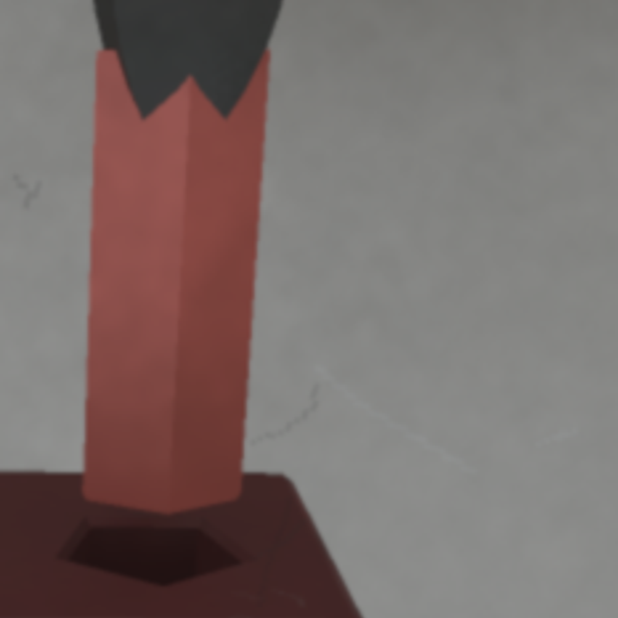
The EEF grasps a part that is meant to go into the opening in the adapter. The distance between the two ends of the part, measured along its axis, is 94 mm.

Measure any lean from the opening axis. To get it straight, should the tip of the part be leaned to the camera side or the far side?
Lean it 5° to the far side.
